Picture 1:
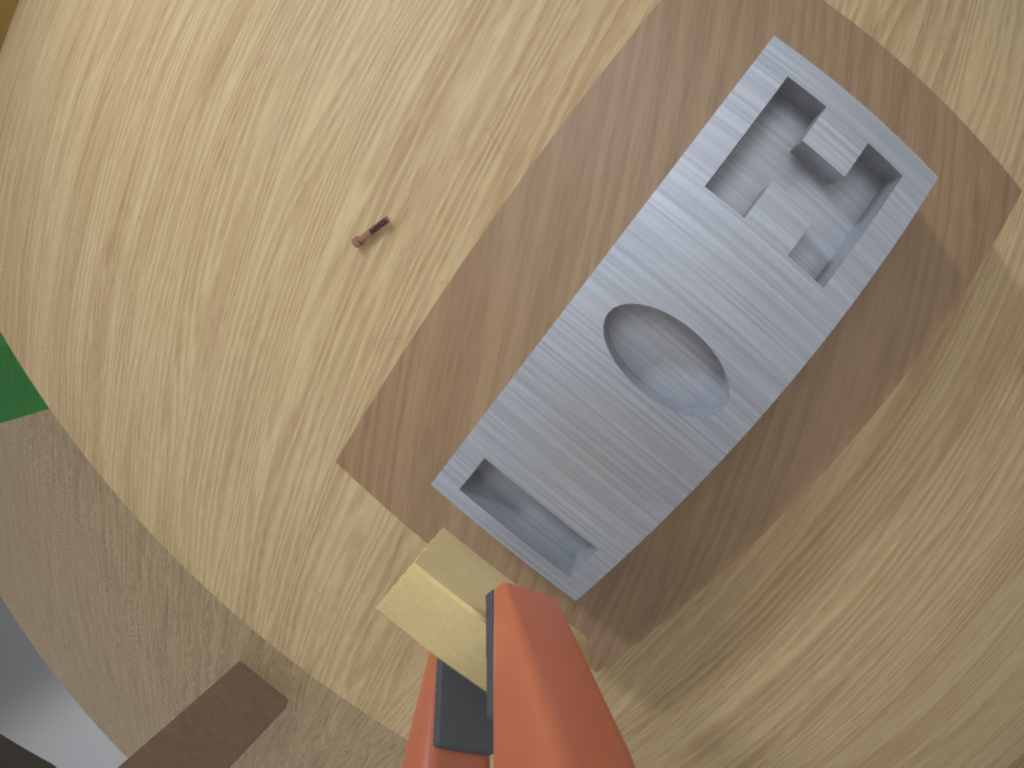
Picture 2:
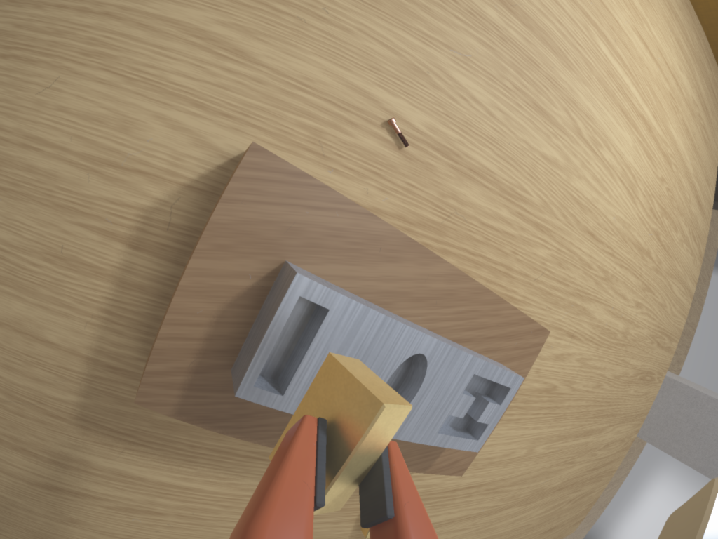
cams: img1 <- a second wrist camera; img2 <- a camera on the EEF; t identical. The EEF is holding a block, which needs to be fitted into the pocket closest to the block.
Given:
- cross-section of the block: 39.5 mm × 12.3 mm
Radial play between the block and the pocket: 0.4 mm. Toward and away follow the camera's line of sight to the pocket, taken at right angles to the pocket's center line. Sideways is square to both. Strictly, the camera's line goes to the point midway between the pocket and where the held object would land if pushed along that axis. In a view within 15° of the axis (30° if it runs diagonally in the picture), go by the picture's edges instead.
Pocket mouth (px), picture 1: (527, 520)
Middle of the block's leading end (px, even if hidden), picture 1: (498, 602)
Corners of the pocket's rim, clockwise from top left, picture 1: (484, 457), (598, 549), (568, 577), (459, 489)
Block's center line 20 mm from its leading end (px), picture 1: (486, 645)
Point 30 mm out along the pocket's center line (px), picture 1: (494, 577)
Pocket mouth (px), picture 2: (290, 349)
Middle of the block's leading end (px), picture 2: (311, 409)
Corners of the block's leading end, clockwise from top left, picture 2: (328, 353), (355, 359), (297, 455), (270, 455)
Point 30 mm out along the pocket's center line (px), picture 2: (311, 389)
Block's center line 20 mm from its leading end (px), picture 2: (350, 455)
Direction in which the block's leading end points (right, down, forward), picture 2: [-0.59, -0.34, 0.73]
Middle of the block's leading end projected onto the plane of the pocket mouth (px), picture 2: (286, 356)
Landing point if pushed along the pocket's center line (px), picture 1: (537, 528)
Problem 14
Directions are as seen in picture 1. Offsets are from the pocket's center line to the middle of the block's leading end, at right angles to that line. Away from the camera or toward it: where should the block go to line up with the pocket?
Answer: Toward it
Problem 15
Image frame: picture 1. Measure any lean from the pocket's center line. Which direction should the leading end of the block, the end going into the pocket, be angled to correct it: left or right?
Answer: right
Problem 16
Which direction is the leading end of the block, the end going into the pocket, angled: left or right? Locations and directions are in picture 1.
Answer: left
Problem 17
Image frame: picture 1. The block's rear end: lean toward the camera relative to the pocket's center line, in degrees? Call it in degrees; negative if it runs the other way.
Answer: 16
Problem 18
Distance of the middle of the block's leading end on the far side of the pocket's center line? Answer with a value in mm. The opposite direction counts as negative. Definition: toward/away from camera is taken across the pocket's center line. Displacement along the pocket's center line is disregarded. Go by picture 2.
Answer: 2.1
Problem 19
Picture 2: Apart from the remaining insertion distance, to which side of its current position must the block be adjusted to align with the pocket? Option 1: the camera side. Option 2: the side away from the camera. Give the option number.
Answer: 1
